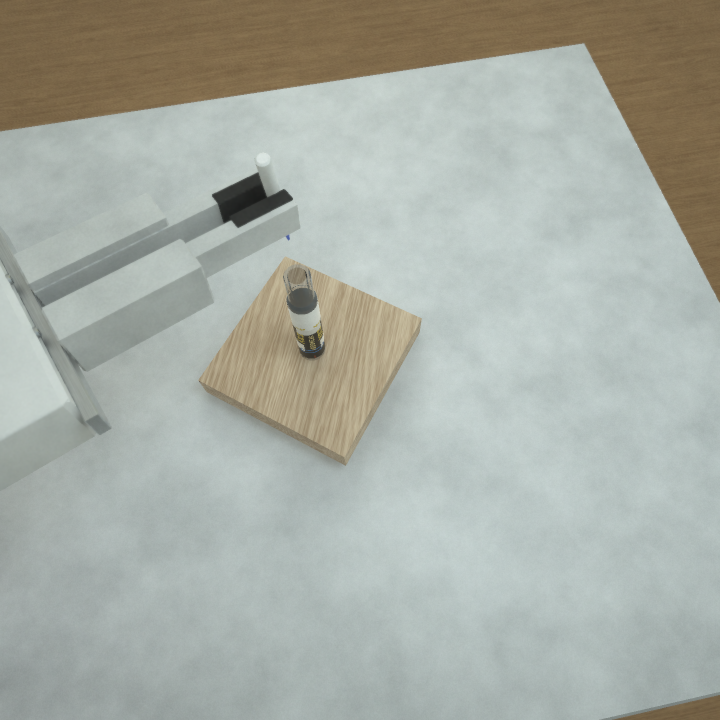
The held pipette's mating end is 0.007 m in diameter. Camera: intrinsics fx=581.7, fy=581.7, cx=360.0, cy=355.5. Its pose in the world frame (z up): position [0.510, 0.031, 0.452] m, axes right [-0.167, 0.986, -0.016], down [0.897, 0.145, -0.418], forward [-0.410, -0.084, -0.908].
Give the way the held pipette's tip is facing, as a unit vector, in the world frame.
[-0.16, -0.01, -0.99]
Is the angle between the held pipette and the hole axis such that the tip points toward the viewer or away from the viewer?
away
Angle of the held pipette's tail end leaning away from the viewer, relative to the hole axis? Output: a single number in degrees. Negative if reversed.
-8
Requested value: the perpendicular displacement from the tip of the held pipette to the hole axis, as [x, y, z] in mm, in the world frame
[0.3, 0.5, 0.0]
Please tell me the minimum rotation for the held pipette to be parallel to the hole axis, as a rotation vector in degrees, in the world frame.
[0, -9, 0]
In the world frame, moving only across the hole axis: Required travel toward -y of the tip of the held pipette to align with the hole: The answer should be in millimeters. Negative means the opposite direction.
-0.5
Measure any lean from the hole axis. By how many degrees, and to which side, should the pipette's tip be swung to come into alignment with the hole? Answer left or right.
3 degrees, left
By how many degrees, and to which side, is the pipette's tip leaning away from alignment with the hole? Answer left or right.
3 degrees, right
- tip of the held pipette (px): [288, 239]
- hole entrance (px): [296, 275]
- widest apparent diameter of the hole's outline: 20 px
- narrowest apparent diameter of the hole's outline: 17 px
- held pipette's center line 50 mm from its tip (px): [273, 192]
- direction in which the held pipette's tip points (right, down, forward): [0.03, 0.27, 0.96]
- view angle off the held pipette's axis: 28°
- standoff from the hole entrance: 38.6 mm
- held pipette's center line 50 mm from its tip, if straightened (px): [275, 179]
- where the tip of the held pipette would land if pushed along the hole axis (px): [296, 275]
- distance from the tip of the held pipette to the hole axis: 0.5 mm
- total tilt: 9°
